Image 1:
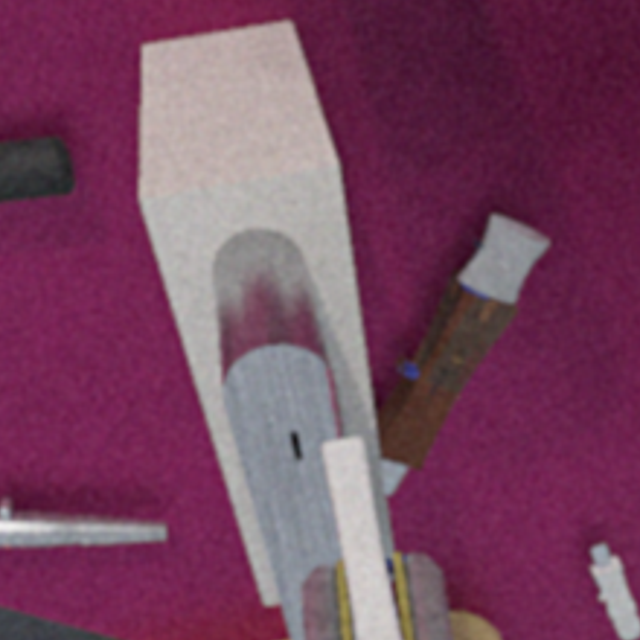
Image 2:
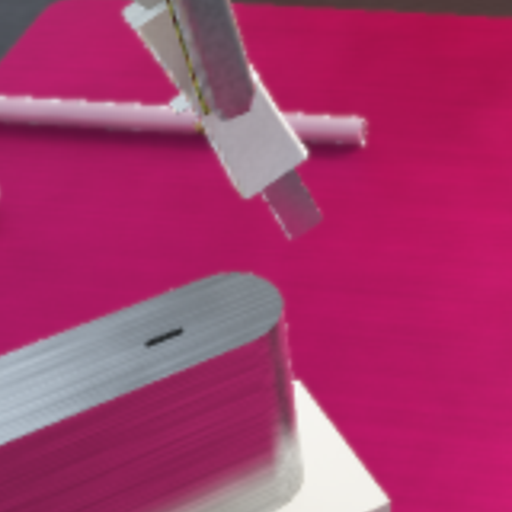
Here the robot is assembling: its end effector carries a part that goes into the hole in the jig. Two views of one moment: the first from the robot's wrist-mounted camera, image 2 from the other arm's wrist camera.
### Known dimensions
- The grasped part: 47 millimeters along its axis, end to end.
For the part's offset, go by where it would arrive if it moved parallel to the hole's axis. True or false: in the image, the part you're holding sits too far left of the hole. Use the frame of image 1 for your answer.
False

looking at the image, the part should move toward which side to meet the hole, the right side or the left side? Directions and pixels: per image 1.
the left side

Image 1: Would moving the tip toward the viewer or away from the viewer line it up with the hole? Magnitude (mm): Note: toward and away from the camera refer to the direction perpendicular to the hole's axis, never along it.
Away, 16.4 mm

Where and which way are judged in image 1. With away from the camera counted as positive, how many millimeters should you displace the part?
16.4 mm

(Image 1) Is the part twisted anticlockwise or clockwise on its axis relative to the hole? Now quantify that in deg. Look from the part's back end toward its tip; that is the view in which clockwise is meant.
Clockwise, 1°

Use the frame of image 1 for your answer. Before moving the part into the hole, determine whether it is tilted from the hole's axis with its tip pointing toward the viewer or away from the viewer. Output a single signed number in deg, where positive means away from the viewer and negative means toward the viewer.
-20

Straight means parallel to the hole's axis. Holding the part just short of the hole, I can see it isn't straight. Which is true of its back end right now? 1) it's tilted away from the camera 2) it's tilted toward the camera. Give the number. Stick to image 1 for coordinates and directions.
1

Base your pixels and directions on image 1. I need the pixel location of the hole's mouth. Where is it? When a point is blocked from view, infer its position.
(296,446)

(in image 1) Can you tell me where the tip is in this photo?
(330,380)

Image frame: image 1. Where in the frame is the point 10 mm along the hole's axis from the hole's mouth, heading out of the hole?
(305,499)

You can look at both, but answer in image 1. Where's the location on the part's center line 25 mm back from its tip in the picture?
(372,606)

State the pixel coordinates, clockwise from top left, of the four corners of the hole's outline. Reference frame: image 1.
(289,432), (297,430), (303,459), (295,461)

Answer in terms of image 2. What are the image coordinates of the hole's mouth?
(164,337)

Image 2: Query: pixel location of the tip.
(306,228)

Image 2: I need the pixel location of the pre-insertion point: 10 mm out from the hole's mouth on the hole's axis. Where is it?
(149,268)

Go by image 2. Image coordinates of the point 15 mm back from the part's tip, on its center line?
(248,132)

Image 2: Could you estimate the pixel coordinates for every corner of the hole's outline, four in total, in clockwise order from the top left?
(143,342), (181,327), (184,332), (146,347)

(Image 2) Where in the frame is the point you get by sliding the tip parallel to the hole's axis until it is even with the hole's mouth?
(315,309)

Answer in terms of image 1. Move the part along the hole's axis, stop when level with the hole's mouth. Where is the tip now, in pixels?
(316,320)
